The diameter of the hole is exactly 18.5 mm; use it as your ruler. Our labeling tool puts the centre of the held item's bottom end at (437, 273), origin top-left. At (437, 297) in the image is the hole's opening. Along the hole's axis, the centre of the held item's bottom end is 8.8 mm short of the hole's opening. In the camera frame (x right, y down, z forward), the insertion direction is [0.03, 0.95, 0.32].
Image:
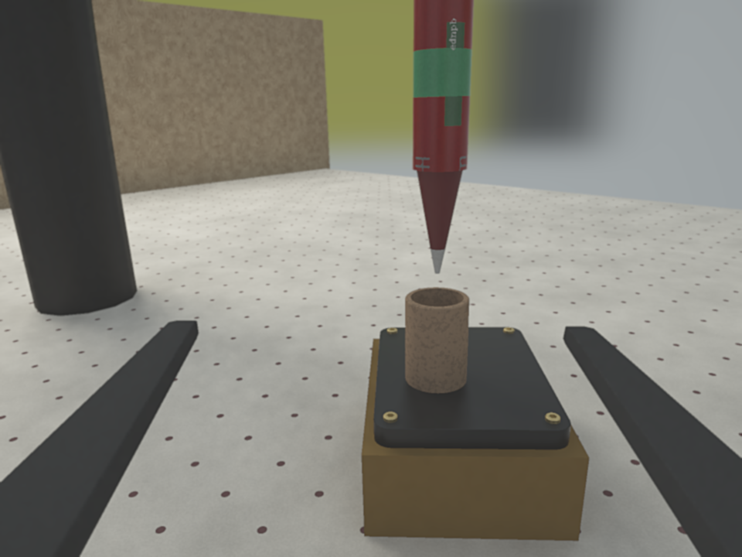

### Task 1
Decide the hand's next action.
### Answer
It's lined up and straight, so push it straight in.
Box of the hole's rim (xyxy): [410, 288, 463, 306]
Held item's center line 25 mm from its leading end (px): (438, 200)
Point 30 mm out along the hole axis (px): (438, 211)
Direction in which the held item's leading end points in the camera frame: [0.02, 0.95, 0.32]
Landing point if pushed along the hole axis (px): (436, 297)
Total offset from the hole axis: 0.1 mm
